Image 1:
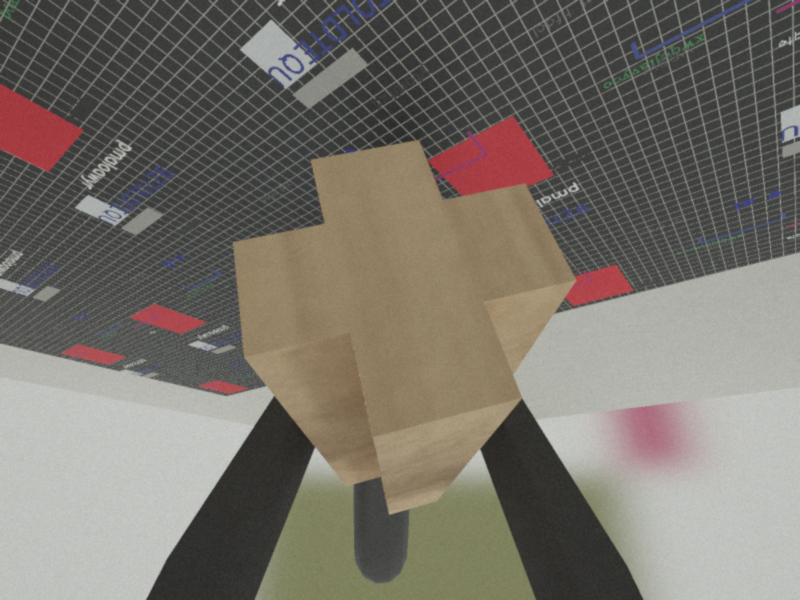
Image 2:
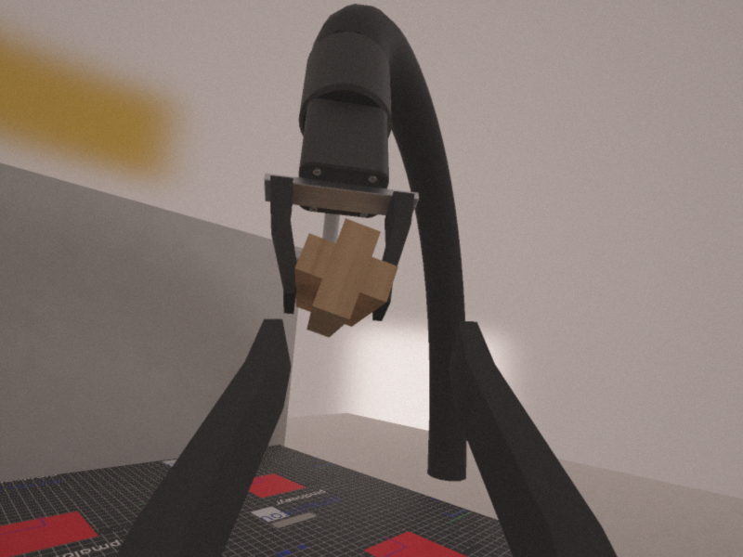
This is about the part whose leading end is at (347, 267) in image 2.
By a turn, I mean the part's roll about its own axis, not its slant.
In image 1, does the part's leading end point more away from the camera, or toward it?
Away
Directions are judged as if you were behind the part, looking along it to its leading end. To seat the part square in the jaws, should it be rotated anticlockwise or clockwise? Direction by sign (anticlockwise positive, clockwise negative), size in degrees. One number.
-15
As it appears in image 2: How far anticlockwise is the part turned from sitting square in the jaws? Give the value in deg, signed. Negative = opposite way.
-15
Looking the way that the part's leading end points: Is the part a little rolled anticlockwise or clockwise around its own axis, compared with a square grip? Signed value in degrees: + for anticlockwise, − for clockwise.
15
